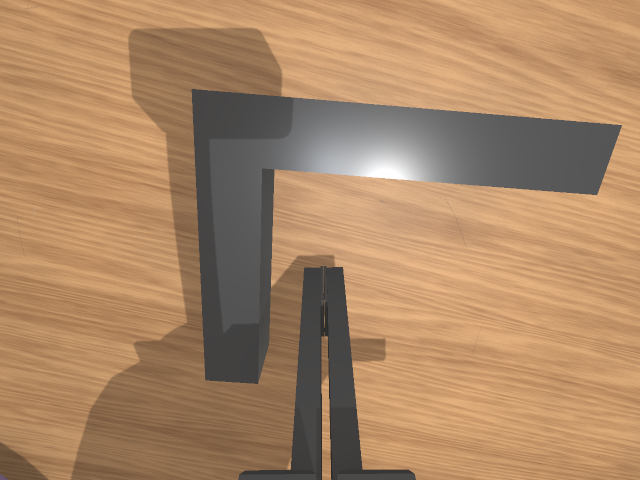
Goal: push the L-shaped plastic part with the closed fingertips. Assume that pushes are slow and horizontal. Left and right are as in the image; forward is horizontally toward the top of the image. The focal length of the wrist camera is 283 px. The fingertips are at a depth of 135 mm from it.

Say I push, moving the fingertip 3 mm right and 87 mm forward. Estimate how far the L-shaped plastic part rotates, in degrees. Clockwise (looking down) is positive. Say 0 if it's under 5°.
0
